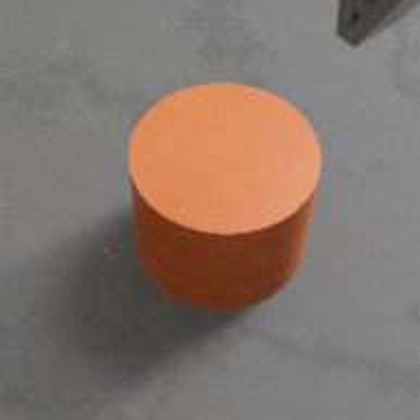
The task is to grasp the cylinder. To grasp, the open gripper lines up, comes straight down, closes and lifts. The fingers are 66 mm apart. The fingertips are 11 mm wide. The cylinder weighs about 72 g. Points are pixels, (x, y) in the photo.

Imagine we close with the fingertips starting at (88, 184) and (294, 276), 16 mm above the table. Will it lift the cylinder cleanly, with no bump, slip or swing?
Yes
